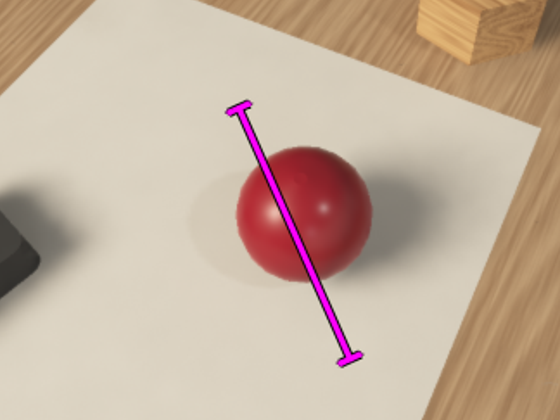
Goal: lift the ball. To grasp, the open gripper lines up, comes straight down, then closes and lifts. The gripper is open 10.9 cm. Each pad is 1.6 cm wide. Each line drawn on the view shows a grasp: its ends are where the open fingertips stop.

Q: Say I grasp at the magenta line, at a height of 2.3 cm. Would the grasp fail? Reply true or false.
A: false
